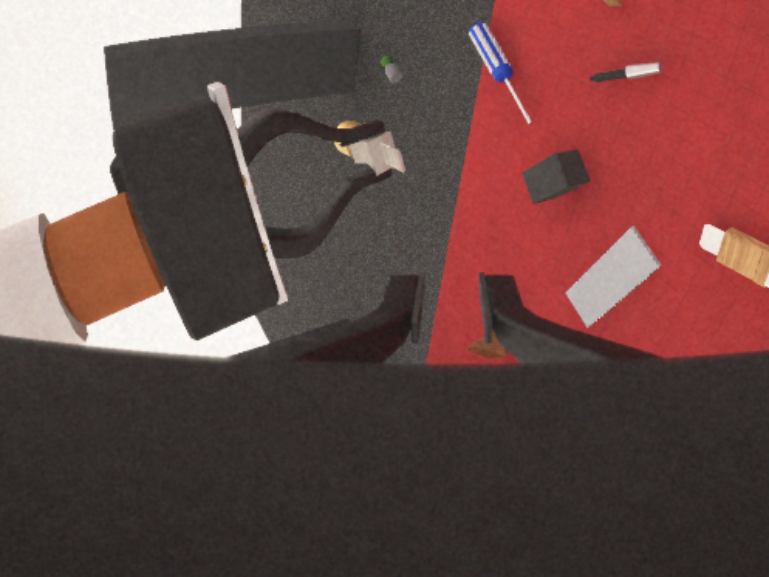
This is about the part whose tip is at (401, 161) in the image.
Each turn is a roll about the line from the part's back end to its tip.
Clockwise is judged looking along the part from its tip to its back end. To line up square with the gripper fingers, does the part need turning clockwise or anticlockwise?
clockwise
